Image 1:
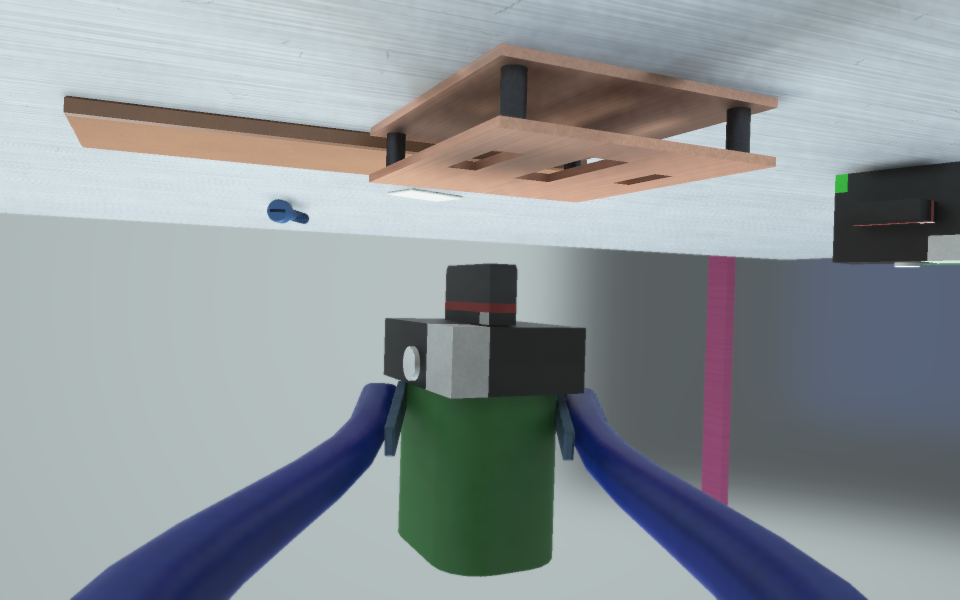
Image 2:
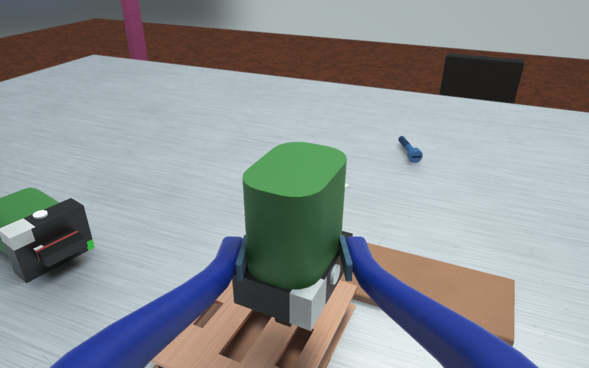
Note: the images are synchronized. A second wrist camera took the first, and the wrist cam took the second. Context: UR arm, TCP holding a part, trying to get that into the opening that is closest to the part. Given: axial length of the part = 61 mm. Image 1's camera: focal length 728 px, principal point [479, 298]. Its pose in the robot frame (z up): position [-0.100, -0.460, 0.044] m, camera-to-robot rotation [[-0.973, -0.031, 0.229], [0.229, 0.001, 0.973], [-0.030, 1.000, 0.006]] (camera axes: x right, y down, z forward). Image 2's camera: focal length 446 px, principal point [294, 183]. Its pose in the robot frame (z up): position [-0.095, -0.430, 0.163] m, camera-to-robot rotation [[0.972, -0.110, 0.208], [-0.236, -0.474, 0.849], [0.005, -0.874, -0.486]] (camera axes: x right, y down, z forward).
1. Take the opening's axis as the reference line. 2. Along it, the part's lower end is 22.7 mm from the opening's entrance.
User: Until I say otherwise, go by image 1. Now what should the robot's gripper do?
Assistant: It's lined up and straight, so slide it straight in.
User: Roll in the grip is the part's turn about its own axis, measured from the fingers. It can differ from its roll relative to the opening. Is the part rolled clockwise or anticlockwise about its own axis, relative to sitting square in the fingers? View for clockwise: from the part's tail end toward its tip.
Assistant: Clockwise
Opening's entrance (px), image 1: [483, 161]
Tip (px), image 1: [480, 265]
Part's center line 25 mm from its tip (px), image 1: [476, 379]
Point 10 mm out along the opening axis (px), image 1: [482, 207]
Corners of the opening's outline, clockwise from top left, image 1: [447, 167], [493, 150], [525, 154], [475, 170]
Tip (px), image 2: [295, 305]
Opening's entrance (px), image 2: [294, 346]
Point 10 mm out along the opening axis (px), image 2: [295, 329]
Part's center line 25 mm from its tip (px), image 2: [296, 254]
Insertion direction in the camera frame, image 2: [-0.01, 0.87, 0.49]
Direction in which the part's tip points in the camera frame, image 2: [0.00, 0.87, 0.49]
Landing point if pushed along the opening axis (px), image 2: [295, 346]
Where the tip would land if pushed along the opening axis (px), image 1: [483, 161]
